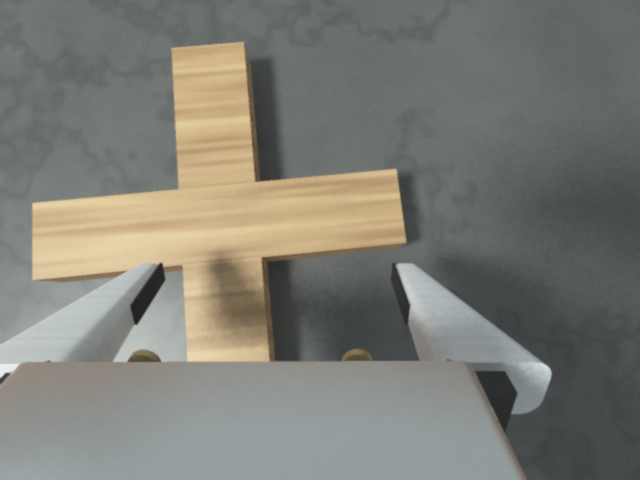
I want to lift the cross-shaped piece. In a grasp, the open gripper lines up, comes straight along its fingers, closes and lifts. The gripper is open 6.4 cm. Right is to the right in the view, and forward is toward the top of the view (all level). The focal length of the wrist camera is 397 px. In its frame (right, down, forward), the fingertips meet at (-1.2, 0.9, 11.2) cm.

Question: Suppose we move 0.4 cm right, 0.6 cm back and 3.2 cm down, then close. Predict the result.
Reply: A finger hits the cross-shaped piece on the way in.
